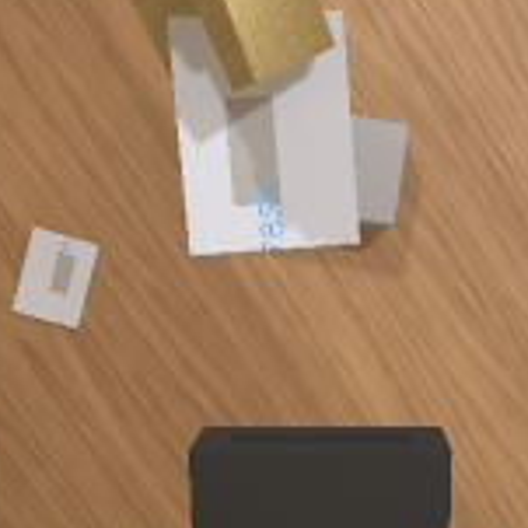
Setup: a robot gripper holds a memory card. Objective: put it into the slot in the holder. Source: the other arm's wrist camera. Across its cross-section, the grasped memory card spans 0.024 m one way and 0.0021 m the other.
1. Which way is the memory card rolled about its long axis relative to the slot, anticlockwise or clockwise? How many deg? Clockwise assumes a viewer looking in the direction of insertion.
9° anticlockwise

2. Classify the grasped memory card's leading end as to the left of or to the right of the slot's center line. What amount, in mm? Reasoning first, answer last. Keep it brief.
Leading end at (275, 250), slot at (321, 438)
Gap along the axis ≈ 27.2 mm
Pushed straight in, it lands at (278, 435)
Its miss has a component of 42.7 px to the left
Scale that way ≈ 6.78 px/mm
Offset = 42.7 / 6.78 = 6.3 mm
Answer: 6.3 mm left

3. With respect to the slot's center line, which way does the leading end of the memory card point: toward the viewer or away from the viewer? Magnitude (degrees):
5° toward

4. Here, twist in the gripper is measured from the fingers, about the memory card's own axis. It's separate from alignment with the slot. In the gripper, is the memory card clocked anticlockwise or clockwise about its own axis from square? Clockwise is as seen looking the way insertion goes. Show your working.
Across its leading end, its midline runs from (190, 256) to (358, 244)
Square in the fingers, that would run from (198, 254) to (345, 246)
So it's rolled about 25° clockwise
Answer: clockwise

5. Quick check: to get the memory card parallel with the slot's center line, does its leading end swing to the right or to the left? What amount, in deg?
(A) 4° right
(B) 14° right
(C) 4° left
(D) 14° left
C

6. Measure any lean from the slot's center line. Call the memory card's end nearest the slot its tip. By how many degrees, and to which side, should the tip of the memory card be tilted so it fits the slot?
4° to the left

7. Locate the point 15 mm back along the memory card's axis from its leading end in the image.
(266, 142)

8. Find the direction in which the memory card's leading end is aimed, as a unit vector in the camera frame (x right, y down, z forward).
[0.08, 0.99, 0.14]

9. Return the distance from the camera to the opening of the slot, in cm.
13.2 cm
